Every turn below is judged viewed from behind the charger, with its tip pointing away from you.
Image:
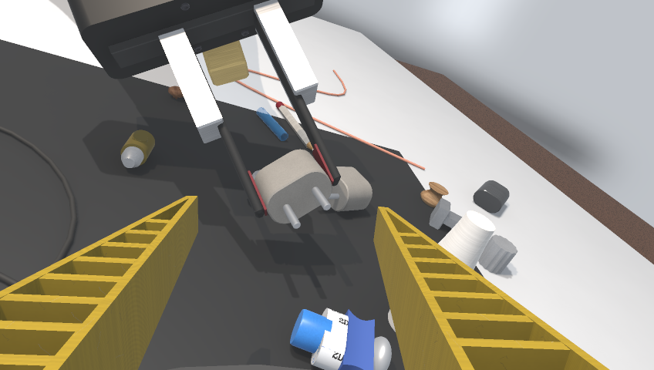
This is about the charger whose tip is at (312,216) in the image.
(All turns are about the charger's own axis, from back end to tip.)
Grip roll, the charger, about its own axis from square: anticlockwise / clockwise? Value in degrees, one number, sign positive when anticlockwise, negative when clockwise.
-10.6
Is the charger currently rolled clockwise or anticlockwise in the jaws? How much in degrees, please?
clockwise, 10.6°
